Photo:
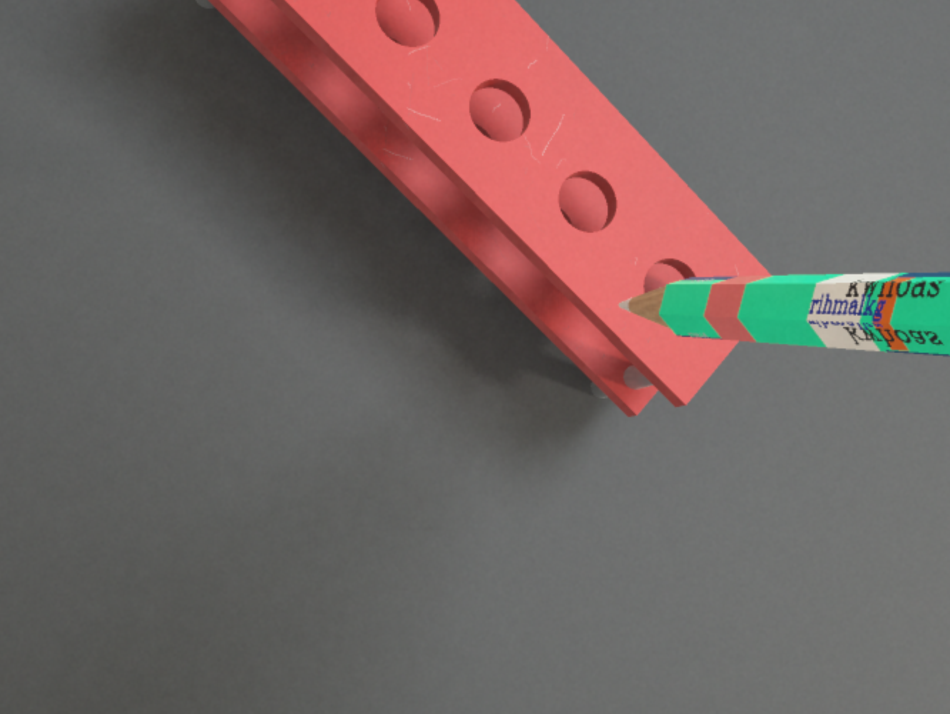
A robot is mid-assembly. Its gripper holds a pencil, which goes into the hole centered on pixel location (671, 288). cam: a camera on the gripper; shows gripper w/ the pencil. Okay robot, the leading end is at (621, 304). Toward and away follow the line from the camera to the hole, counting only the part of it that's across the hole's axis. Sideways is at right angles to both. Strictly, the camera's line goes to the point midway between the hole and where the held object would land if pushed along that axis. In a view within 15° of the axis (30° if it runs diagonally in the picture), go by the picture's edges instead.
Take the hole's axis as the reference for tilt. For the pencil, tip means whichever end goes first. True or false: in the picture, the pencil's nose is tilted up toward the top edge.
True
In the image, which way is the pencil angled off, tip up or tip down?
Tip up
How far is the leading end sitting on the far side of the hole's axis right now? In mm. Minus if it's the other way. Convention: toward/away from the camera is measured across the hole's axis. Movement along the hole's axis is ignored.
-14.0
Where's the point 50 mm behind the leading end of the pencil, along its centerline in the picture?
(793, 309)
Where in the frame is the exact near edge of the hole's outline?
(646, 300)
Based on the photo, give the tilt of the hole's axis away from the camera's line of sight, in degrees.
27 degrees
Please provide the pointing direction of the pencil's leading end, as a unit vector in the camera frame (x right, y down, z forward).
[-0.42, -0.13, 0.90]
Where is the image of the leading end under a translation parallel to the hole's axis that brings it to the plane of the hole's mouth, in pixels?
(606, 311)
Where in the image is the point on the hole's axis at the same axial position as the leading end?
(688, 281)
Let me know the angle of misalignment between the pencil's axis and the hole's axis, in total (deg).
12 degrees
